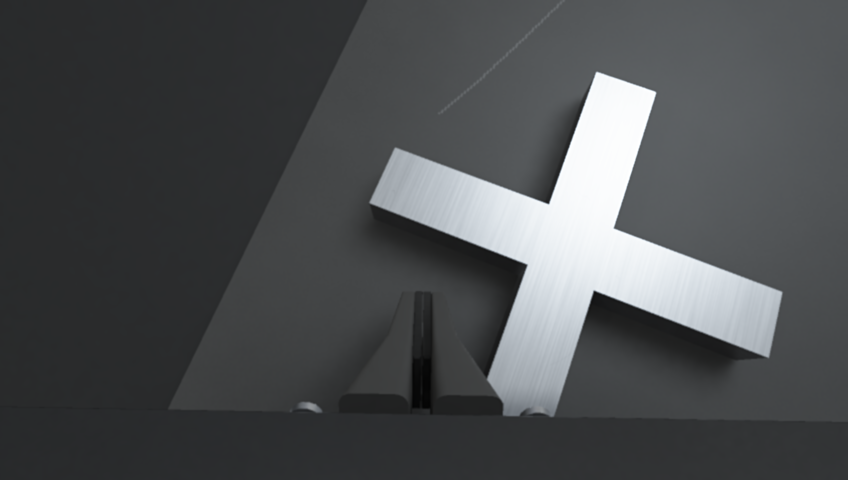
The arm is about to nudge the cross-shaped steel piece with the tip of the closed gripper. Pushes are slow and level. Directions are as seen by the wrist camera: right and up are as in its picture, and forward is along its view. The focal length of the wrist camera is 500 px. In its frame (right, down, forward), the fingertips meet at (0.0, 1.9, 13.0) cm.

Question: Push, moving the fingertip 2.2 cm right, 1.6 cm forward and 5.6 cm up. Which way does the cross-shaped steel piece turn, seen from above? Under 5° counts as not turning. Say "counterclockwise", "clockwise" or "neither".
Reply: clockwise
